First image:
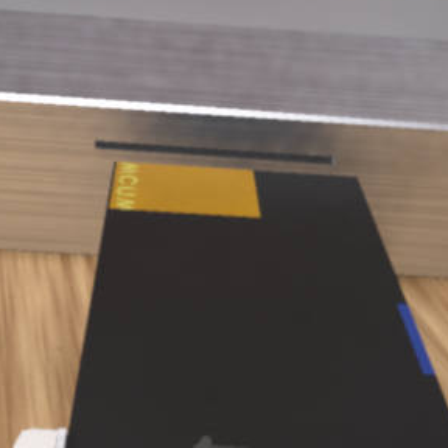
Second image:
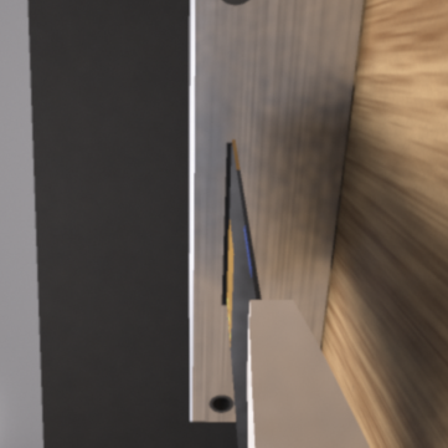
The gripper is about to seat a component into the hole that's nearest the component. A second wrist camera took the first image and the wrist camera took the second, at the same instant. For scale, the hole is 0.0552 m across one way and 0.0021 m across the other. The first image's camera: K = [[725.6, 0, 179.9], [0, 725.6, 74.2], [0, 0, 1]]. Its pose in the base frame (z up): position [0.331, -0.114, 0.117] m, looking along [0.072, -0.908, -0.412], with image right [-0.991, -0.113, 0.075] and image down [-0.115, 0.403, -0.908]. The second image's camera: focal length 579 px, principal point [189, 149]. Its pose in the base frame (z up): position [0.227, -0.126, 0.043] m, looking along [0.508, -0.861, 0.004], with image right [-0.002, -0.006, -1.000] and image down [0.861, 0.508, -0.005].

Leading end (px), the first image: [235, 170]
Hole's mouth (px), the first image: [215, 152]
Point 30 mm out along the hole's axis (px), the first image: [221, 232]
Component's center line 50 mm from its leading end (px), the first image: [255, 337]
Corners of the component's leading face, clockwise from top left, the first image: [120, 161], [350, 175], [350, 179], [120, 164]
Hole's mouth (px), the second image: [227, 229]
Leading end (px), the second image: [230, 228]
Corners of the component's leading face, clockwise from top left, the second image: [231, 144], [235, 144], [230, 302], [227, 302]
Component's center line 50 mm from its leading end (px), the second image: [245, 363]
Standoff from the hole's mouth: 6 mm
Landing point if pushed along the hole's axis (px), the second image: [229, 216]
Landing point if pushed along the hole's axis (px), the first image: [234, 155]
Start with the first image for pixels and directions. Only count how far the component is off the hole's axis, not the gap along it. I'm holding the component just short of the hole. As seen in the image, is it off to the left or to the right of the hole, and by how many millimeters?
To the right, 4 mm
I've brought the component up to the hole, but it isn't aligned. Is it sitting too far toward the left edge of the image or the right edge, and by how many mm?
The right edge, 4 mm
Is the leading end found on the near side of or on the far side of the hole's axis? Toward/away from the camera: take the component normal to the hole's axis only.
Far side
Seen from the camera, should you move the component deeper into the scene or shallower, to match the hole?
Shallower
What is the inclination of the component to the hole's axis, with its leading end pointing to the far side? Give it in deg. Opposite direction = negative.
0
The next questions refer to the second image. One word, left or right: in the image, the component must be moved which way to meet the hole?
left
